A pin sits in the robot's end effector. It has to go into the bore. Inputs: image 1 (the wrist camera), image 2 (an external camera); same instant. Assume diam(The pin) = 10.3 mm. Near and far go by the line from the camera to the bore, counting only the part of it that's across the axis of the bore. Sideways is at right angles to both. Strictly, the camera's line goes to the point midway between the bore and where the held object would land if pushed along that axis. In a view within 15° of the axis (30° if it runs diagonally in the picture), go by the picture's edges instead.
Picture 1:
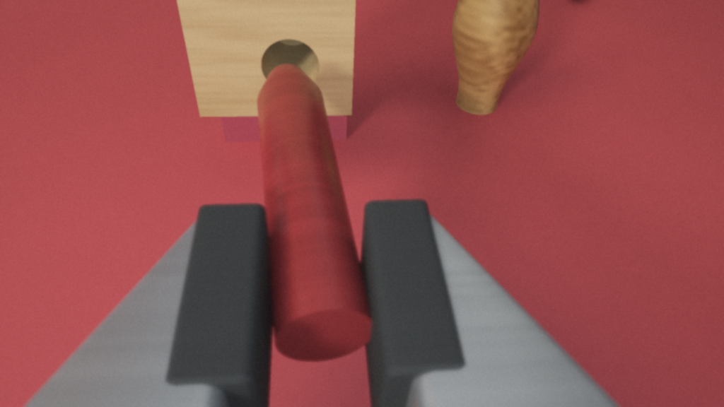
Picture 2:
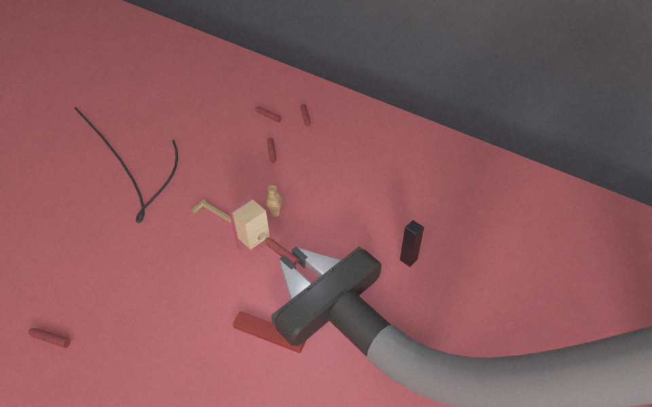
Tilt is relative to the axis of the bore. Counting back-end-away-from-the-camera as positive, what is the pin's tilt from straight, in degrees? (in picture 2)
5 degrees

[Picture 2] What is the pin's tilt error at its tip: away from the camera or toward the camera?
The tip is off by 5° toward the camera.

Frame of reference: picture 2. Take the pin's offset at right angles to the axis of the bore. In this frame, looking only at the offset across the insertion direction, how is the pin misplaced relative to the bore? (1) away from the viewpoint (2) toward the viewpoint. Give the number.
2

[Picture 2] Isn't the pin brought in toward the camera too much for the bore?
Yes

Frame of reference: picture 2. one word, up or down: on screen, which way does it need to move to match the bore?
down

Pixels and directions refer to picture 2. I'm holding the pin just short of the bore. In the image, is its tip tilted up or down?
Down

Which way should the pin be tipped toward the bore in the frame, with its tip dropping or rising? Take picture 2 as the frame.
rising
